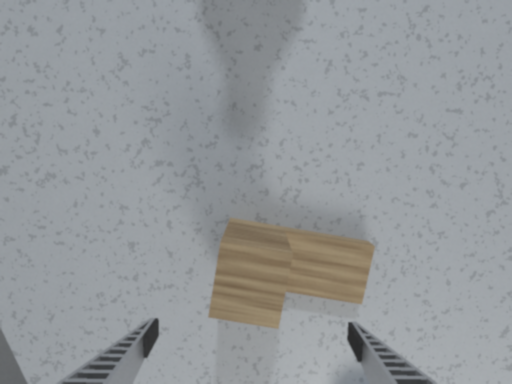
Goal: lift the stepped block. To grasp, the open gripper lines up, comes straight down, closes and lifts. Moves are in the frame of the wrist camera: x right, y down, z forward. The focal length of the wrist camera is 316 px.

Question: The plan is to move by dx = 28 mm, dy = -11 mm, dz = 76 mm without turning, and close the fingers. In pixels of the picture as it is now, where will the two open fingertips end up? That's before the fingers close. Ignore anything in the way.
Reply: (227, 269) and (354, 271)

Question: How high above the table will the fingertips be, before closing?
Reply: 33 mm

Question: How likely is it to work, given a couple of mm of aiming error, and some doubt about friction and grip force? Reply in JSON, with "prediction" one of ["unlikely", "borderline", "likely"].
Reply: {"prediction": "unlikely"}

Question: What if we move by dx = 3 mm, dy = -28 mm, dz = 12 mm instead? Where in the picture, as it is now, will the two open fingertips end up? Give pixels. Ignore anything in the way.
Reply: (171, 266) and (346, 269)

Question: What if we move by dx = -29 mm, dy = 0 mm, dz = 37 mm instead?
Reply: (130, 301) and (282, 304)
